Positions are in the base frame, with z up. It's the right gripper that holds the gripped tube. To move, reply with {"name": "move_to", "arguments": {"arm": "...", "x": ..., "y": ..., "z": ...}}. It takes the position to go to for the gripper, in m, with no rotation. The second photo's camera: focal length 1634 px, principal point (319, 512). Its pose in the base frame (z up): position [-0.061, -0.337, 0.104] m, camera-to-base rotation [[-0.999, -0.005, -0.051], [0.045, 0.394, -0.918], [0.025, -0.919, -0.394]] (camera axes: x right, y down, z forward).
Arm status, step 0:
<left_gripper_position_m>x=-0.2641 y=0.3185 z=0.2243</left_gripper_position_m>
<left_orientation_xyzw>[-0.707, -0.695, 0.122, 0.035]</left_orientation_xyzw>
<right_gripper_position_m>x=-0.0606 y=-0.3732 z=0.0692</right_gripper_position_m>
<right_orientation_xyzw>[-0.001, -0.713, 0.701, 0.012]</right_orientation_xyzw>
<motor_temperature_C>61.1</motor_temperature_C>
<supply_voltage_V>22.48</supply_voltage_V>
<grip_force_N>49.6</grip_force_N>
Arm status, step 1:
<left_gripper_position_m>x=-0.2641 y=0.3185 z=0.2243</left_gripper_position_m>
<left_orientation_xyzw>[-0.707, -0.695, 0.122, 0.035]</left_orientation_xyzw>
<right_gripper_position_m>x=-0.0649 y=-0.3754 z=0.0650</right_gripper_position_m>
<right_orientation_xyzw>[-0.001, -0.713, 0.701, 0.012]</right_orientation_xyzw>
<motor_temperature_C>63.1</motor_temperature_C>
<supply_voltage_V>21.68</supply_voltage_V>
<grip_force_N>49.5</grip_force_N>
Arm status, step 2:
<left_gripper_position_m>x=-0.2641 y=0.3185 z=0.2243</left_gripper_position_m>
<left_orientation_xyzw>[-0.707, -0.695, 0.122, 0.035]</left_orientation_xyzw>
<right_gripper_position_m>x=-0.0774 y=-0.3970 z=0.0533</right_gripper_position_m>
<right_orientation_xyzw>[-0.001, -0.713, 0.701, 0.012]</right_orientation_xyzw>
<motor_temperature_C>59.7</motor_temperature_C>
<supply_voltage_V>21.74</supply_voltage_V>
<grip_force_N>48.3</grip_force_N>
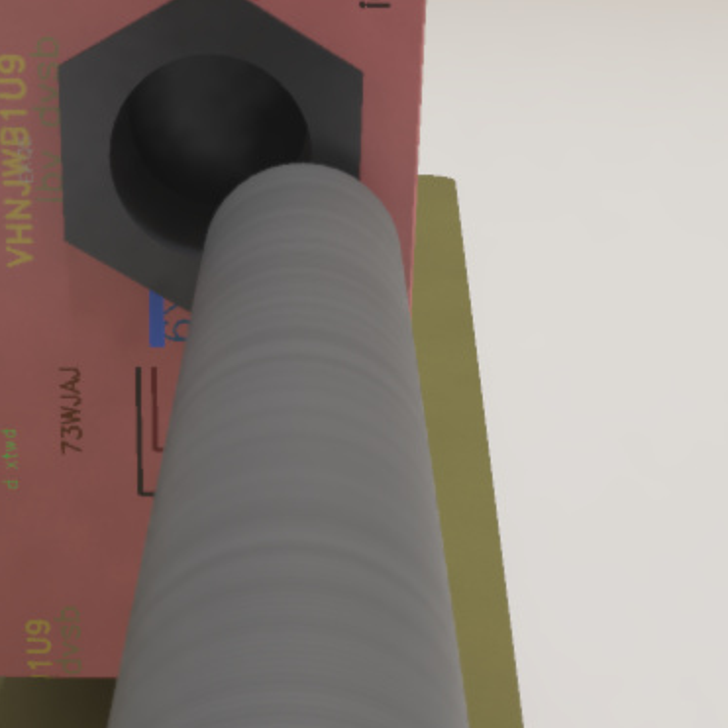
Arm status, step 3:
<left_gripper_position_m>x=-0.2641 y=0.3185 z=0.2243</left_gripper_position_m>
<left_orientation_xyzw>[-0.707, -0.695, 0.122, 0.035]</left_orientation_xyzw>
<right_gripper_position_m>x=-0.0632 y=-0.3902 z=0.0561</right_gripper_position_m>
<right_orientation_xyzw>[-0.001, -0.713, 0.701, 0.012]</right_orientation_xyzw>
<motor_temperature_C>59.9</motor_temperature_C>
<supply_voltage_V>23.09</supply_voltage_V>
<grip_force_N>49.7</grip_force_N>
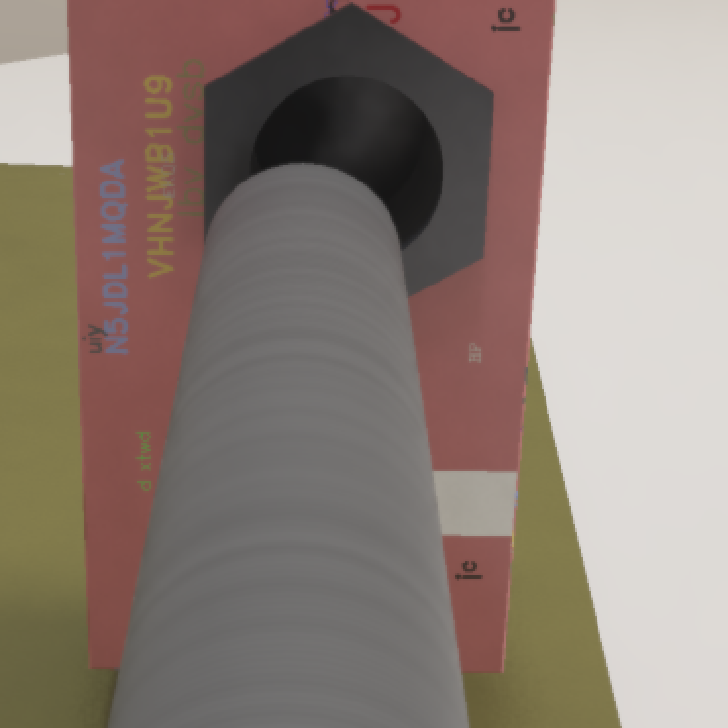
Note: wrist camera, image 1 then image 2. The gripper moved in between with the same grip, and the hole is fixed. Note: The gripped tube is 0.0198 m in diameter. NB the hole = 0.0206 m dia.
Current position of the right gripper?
x=-0.0632 y=-0.3902 z=0.0561
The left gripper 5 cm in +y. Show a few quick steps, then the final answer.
Now at x=-0.2641 y=0.3185 z=0.2243
Move by x=0.0000 y=0.0500 z=0.0000
x: -0.2641 + 0.0000 = -0.2641
y: 0.3185 + 0.0500 = 0.3685
z: 0.2243 + 0.0000 = 0.2243
Final answer: {"name": "move_to", "arguments": {"arm": "left", "x": -0.2641, "y": 0.3685, "z": 0.2243}}
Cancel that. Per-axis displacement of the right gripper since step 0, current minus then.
x=-0.0026 y=-0.0170 z=-0.0131
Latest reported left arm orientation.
[-0.707, -0.695, 0.122, 0.035]
